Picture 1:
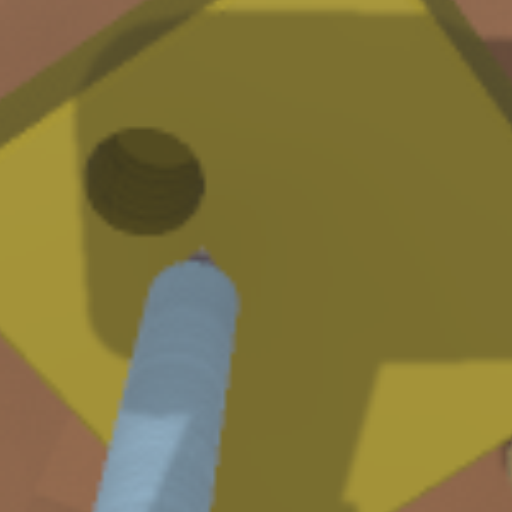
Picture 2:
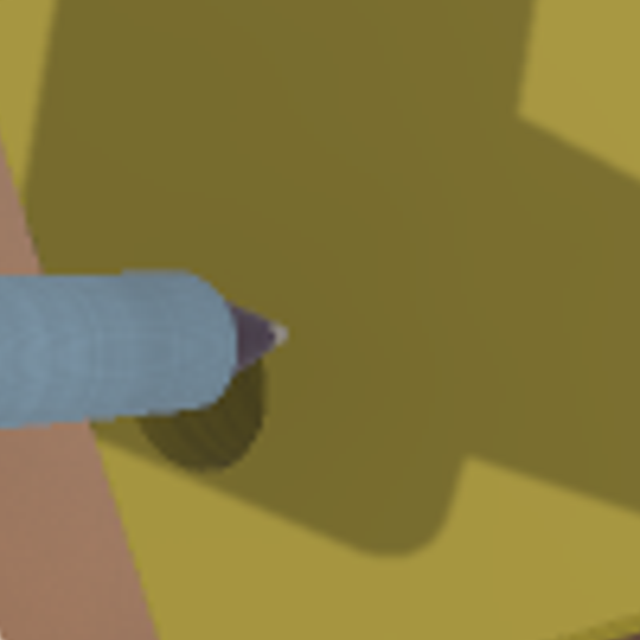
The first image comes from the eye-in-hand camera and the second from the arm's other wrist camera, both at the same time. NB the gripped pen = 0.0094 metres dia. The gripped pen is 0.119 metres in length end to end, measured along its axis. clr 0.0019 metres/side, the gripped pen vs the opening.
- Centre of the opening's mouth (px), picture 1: (144, 182)
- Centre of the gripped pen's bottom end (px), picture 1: (202, 252)
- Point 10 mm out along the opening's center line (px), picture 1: (134, 216)
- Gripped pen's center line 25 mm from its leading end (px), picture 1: (183, 351)
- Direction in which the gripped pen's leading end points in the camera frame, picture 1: [-0.14, -0.40, 0.91]
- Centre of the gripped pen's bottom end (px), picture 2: (282, 334)
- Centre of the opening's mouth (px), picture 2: (195, 382)
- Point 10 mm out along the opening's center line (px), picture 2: (119, 389)
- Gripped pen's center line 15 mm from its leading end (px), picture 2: (167, 341)
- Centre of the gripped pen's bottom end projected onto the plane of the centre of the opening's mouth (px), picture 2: (292, 333)
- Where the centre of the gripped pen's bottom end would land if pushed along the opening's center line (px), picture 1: (203, 246)

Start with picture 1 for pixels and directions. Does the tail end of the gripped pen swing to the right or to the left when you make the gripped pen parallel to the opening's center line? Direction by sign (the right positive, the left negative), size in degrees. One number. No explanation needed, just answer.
0

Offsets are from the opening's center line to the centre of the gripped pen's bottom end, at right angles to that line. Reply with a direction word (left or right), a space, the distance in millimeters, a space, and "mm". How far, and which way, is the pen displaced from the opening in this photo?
right 8.0 mm

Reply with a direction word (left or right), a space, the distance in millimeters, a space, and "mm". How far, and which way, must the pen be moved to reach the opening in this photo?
left 8.0 mm

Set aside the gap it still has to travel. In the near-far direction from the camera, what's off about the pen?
It's too far from the camera.

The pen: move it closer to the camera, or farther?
Closer
